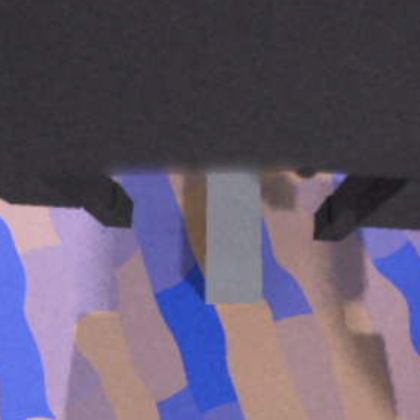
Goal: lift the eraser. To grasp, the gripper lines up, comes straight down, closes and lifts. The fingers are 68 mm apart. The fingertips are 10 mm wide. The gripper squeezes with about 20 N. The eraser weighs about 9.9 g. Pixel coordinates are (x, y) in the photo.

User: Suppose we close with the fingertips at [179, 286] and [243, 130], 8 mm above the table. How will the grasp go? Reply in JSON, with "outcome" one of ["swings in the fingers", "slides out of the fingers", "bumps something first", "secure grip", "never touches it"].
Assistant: {"outcome": "slides out of the fingers"}
